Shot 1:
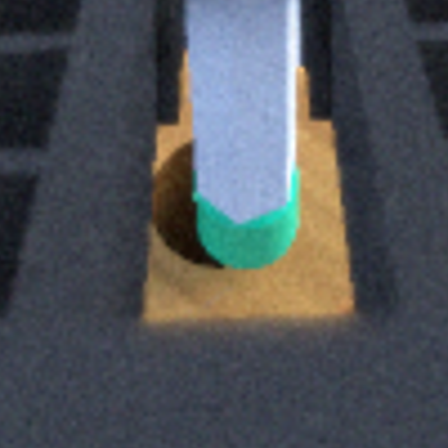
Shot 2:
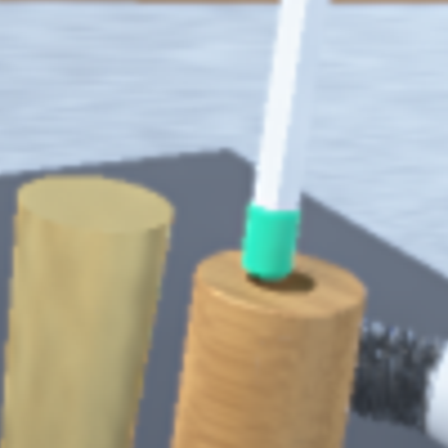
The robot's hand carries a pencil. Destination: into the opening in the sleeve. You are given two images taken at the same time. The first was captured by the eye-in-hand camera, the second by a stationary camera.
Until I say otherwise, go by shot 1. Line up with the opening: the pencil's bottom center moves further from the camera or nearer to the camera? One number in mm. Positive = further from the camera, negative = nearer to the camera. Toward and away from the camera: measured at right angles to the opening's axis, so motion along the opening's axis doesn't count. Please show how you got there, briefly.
Shot 1: bottom at (247, 225), opening at (219, 200)
Shot 2: bottom at (265, 273), opening at (281, 280)
Let g be the gap along the axis, d the offset away from shot 1's camera, and s the offset to the right in shot 1
s ≈ 2.0 mm
In shot 1 it looks -1.9 mm out along the axis: 0.33 g + 0.94 d - 0.01 s = -1.9
In shot 2 it looks 0.7 mm out along the axis: 0.93 g - 0.35 d - 0.07 s = 0.7
Solving: g = 0.1 mm, d = -2.0 mm
Answer: 2.0
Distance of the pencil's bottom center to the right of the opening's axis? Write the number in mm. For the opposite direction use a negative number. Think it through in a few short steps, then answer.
Bottom at (247, 225), opening at (219, 200)
Gap along the axis ≈ 0.1 mm
Pushed straight in, it lands at (247, 226)
Its miss has a component of 27.3 px to the right
Scale that way ≈ 13.91 px/mm
Offset = 27.3 / 13.91 = 2.0 mm
Answer: 2.0
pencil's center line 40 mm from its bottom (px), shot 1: (242, 5)
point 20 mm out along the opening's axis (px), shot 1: (214, 98)
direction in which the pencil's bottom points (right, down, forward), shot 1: [-0.01, 0.51, 0.86]
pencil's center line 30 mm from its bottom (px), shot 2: (295, 70)
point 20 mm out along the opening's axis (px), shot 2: (301, 145)
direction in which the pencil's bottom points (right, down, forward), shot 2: [-0.11, 0.91, 0.40]
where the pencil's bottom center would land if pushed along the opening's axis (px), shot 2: (265, 274)
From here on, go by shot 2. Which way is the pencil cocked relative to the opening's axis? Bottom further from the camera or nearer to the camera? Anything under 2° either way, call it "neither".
neither
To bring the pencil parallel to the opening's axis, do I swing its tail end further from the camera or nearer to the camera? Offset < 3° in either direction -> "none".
none
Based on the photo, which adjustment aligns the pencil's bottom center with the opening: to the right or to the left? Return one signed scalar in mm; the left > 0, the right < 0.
-2.3
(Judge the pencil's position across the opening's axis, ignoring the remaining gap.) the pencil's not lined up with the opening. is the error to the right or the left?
to the left
